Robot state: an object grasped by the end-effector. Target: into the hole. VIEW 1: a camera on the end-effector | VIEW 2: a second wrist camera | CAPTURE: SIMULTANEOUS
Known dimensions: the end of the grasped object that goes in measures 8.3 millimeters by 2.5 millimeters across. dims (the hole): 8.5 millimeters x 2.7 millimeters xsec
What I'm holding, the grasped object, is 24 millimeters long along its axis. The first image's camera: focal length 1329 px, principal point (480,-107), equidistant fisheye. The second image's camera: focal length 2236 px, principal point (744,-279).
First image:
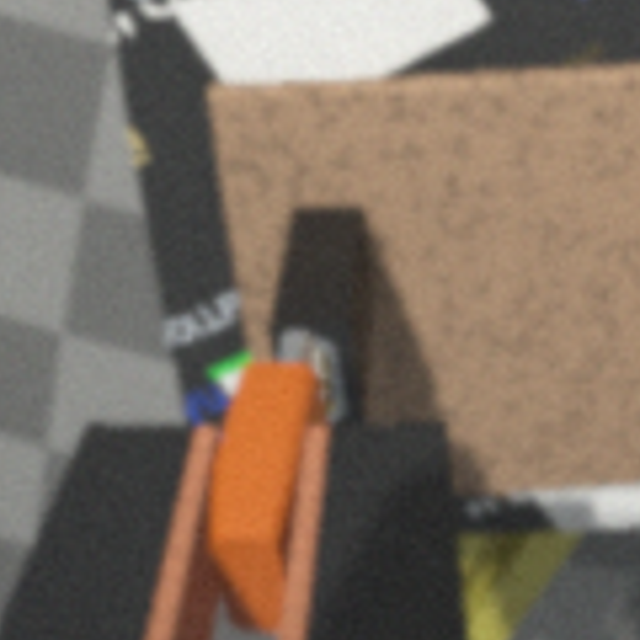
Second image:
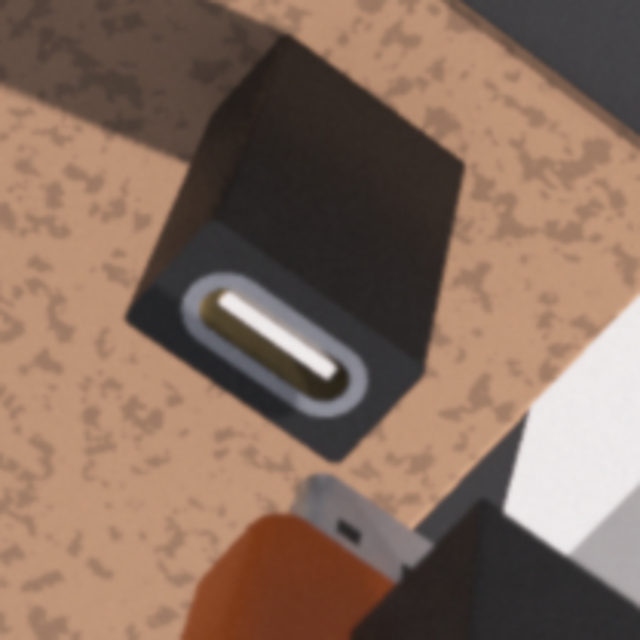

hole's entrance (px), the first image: (316,381)
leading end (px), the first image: (303,366)
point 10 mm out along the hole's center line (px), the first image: (306,455)
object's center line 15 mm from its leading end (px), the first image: (273,493)
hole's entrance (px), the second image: (275,345)
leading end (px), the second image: (372,528)
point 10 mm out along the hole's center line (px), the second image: (234,475)
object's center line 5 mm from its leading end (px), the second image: (358,597)
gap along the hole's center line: 7 mm
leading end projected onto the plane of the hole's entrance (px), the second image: (392,433)
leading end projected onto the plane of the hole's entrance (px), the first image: (310,316)
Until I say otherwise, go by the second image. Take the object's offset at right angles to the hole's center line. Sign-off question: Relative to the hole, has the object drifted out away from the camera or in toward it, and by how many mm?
Out away from the camera, 3 mm
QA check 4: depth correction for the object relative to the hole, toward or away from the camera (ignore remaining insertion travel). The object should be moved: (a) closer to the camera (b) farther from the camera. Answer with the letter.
a
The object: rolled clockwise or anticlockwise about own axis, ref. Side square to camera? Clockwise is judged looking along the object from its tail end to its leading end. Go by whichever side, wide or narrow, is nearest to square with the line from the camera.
clockwise
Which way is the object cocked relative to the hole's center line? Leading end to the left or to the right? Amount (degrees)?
0°
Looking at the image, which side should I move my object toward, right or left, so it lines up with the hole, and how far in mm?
Left, 7 mm
